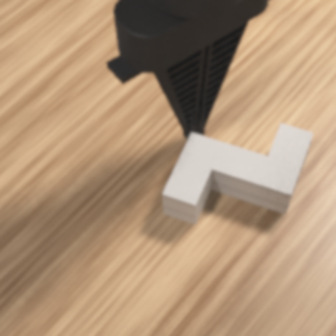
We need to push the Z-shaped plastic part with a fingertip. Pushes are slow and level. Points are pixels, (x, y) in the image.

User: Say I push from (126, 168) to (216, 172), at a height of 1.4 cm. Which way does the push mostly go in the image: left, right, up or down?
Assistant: right

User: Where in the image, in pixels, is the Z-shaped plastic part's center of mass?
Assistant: (238, 173)

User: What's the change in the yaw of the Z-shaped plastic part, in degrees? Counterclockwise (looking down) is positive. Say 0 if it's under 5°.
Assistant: 0
